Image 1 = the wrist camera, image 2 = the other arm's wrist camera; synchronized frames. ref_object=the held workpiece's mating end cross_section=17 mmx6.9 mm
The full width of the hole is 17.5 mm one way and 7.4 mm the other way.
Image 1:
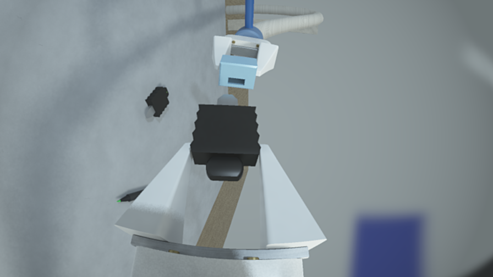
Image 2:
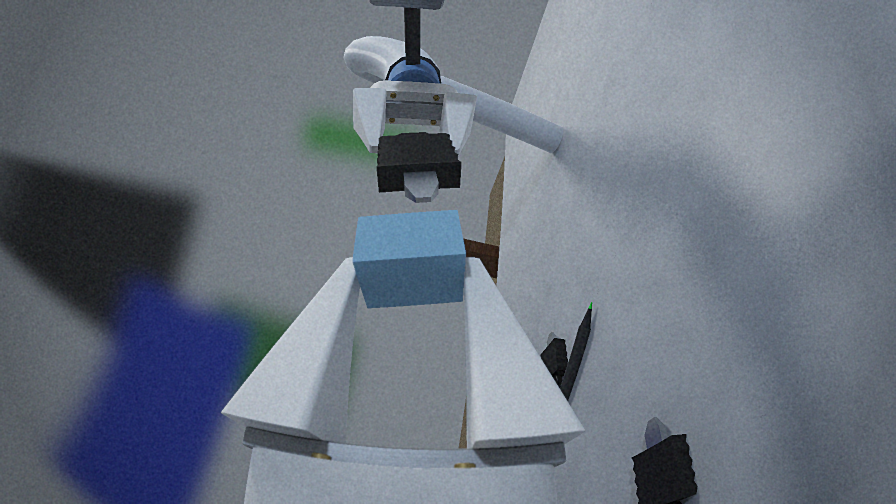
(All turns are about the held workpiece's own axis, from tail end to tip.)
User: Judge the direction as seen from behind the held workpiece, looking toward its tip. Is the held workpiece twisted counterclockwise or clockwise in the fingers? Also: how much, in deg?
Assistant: 5° clockwise
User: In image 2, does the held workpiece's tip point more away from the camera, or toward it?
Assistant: Toward
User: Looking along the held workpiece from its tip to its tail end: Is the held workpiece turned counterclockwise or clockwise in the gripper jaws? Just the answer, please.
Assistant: Counterclockwise
